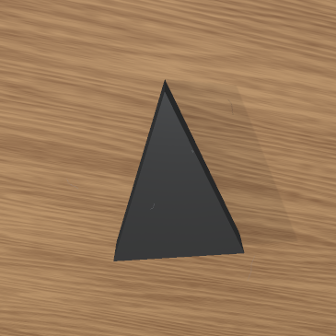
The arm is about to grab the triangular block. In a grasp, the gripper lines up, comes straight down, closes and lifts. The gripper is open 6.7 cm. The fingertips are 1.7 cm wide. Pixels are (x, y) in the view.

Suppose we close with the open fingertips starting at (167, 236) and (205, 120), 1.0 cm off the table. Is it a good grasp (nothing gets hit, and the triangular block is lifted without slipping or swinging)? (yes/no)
no
